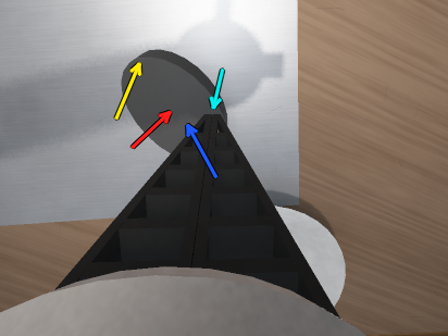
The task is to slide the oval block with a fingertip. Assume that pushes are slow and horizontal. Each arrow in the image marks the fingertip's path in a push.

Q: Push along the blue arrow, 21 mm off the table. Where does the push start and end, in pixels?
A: From (215, 176) to (187, 125)

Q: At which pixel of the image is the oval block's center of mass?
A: (178, 105)

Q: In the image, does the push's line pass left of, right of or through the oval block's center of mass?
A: Through it

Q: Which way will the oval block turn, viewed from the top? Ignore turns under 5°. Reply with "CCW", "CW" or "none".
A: none
